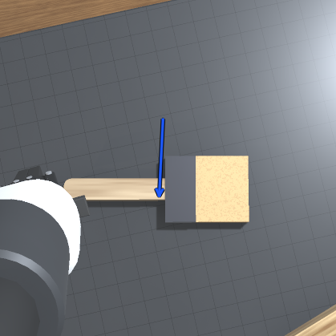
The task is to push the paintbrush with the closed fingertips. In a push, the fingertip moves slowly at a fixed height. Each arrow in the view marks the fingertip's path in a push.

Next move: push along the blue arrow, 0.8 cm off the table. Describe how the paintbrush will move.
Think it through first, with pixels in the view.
The push goes from (162, 119) to (159, 195).
In the view, it goes mostly down.
The center of mass is at (175, 189).
The push's line passes left of the center of mass.
Pushing down, left of the center of mass, turns it counterclockwise.
Answer: It slides, and turns counterclockwise by about 25° (seen from above).
